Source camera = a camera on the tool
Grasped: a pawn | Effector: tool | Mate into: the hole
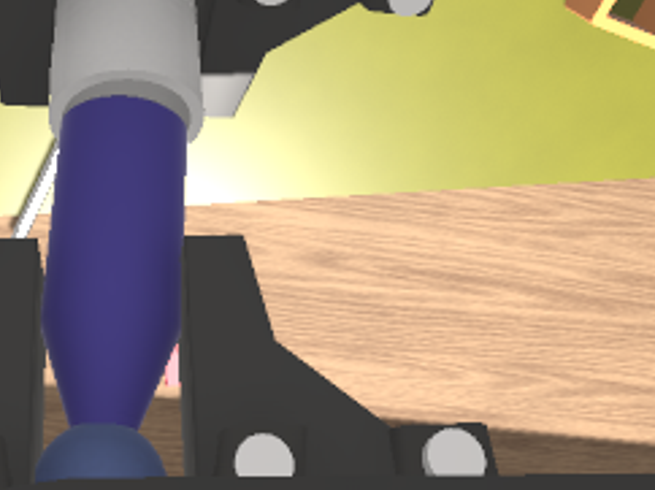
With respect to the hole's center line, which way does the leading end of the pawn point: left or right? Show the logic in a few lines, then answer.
Leading end at [124, 127]
30 mm back along its center line: [104, 415]
If it were straight, that would be at [129, 404]
The difference has a component of 25.3 px left
At about 11.47 px/mm, that's 25.3 / 11.47 = 2.2 mm
Its back end leans asin(2.2 / 30) = 4° that way, so its leading end points right
Final answer: Right
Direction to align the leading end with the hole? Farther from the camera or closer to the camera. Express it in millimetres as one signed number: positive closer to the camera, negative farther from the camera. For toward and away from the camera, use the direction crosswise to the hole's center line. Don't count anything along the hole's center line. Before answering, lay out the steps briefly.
Leading end at [124, 127], hole at [126, 121]
Gap along the axis ≈ 2.9 mm
Pushed straight in, it lands at [123, 105]
Its miss has a component of 15.2 px closer to the camera
Scale that way ≈ 5.82 px/mm
Offset = 15.2 / 5.82 = 2.6 mm
Final answer: -2.6
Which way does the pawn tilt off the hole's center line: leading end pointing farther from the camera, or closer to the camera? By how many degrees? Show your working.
Leading end at [124, 127]
30 mm back along its center line: [104, 415]
If it were straight, that would be at [129, 404]
The difference has a component of 13.9 px farther from the camera
At about 4.2 px/mm, that's 13.9 / 4.2 = 3.3 mm
Its back end leans asin(3.3 / 30) = 6° that way, so its leading end points closer to the camera
Final answer: Closer, 6 deg
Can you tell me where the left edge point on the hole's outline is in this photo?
[62, 122]
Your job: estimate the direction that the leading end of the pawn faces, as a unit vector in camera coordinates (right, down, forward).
[0.03, -0.87, 0.48]
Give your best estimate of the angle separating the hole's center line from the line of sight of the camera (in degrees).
52 deg
